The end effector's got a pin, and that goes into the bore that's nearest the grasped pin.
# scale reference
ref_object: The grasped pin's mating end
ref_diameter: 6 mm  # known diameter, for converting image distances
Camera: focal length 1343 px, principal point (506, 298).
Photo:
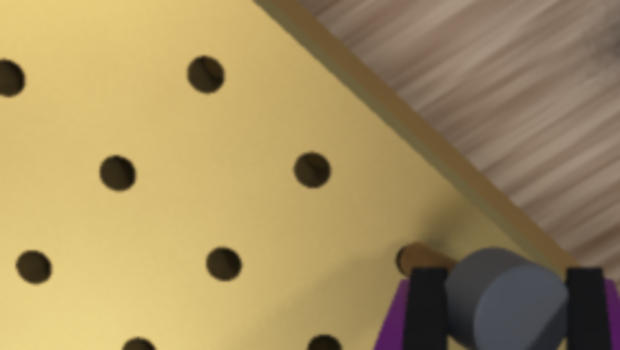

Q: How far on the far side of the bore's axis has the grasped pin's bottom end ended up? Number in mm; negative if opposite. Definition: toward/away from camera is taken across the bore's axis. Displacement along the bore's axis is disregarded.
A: -2.6
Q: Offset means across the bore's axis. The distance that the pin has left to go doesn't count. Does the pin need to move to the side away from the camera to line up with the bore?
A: Yes
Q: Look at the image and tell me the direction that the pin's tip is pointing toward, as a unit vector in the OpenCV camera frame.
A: [-0.49, -0.26, 0.83]
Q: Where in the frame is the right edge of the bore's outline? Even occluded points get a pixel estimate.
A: (431, 264)
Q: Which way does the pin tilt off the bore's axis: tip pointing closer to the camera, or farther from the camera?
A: Farther
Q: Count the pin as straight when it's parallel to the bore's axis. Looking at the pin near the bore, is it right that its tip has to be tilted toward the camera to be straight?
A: Yes
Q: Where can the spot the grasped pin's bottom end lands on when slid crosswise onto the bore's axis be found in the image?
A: (411, 273)
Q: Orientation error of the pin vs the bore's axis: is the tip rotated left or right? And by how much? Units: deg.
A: 28° left
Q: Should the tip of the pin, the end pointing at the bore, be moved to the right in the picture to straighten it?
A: Yes
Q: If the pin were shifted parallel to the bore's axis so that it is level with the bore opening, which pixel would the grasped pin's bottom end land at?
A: (418, 247)
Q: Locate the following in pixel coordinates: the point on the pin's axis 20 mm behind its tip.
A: (472, 290)
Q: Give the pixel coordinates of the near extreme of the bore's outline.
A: (417, 244)
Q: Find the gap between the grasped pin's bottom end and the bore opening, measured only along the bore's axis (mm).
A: 6.5
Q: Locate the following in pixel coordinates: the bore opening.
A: (413, 261)
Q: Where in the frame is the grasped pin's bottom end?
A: (416, 259)
